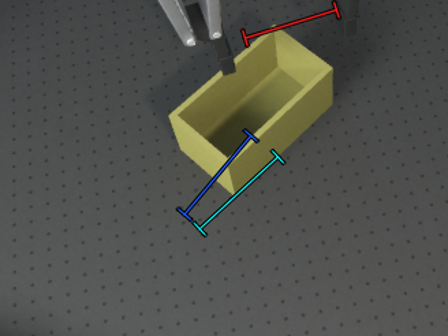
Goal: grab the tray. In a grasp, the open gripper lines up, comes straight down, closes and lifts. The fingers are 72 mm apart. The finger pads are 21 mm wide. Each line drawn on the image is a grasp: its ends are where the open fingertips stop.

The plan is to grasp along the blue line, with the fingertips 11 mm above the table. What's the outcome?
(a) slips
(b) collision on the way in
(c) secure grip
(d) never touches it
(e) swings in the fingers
c
